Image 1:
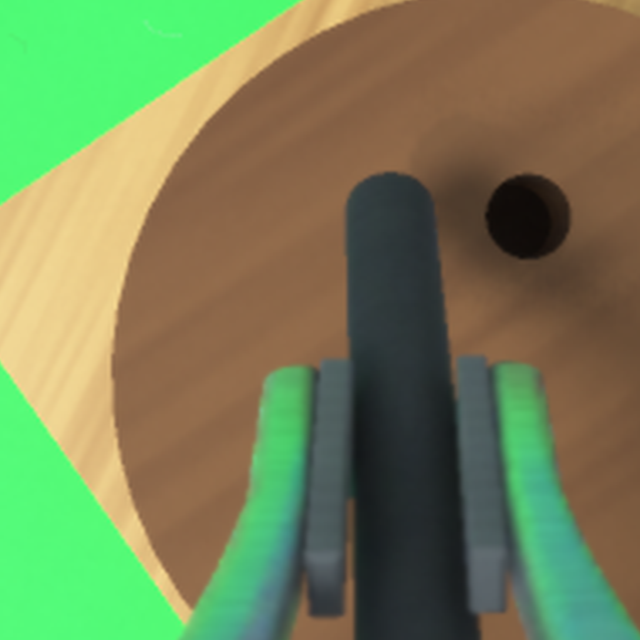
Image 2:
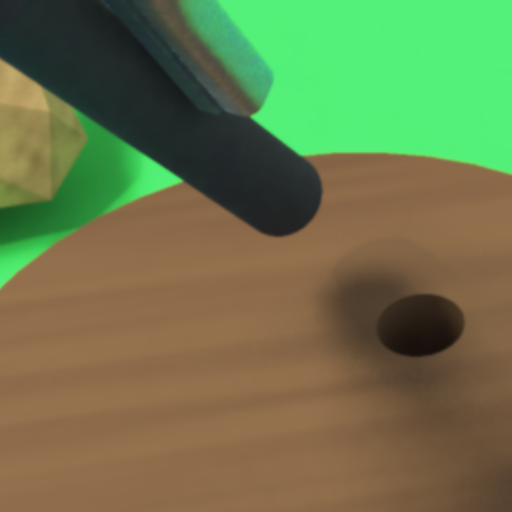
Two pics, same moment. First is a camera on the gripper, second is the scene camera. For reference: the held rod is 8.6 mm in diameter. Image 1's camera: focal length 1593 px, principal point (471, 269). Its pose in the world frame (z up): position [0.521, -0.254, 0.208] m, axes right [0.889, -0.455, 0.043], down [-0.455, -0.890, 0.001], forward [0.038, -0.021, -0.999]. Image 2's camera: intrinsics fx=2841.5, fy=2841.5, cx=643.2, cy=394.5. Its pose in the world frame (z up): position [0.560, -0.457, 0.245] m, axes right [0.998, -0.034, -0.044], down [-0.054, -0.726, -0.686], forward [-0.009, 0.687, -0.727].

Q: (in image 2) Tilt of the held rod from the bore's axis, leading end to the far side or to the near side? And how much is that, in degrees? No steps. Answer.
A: 30 deg to the far side
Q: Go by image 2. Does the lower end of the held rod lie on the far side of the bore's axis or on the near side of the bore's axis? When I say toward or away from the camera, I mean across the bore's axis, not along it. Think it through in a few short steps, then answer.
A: Leading end at (281, 194), bore at (420, 325)
Gap along the axis ≈ 12.6 mm
Pushed straight in, it lands at (298, 285)
Its miss has a component of 58.3 px to the far side
Scale that way ≈ 6.88 px/mm
Offset = 58.3 / 6.88 = 8.5 mm
=> Far side
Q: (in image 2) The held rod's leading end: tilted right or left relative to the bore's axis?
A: Right
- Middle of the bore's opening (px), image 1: (528, 216)
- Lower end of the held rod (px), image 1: (389, 210)
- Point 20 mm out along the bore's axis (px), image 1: (545, 209)
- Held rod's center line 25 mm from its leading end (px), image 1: (400, 368)
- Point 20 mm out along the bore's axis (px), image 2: (399, 177)
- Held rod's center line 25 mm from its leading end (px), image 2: (183, 124)
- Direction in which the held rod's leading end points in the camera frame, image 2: [0.23, 0.19, 0.95]
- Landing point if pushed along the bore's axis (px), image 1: (390, 215)
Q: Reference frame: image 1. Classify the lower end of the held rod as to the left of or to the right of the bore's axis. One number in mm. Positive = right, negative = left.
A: -14.3
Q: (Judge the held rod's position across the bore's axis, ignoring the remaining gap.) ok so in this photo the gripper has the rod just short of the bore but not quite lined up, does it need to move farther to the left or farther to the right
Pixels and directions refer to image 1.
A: farther to the right
